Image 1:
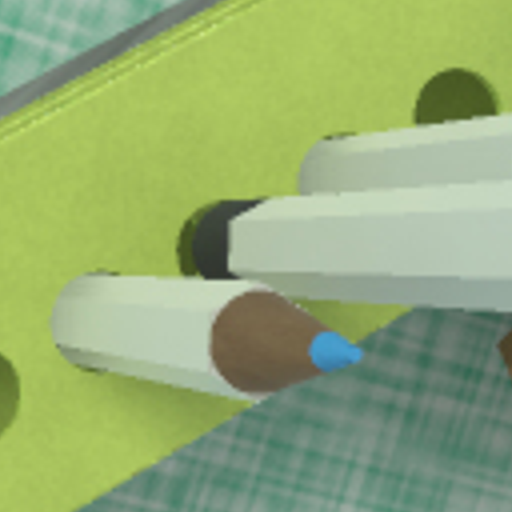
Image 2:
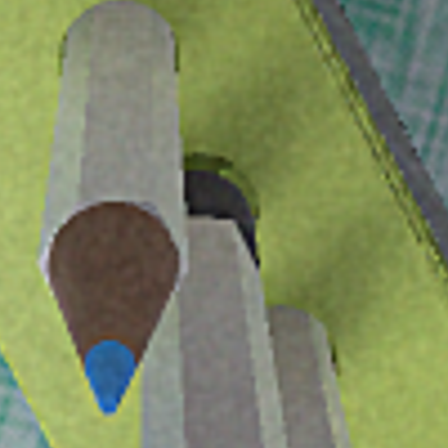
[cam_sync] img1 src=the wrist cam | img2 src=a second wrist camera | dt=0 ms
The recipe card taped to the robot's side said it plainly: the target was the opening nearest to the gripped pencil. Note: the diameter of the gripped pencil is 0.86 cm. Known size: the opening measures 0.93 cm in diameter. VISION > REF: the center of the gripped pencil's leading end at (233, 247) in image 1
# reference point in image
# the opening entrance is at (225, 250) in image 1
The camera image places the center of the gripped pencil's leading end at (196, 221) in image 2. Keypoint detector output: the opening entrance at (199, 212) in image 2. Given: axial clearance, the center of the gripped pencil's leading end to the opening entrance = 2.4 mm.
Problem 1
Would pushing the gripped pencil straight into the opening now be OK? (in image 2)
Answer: Yes. It's lined up and straight, so guide it straight in.
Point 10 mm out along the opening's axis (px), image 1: (259, 250)
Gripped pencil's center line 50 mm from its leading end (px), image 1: (454, 246)
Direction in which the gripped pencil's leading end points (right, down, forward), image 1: [-0.32, 0.01, 0.95]
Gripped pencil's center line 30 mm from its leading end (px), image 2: (209, 380)
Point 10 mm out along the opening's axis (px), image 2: (203, 257)
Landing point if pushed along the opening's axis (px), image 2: (195, 211)
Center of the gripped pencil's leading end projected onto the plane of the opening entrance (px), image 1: (225, 247)
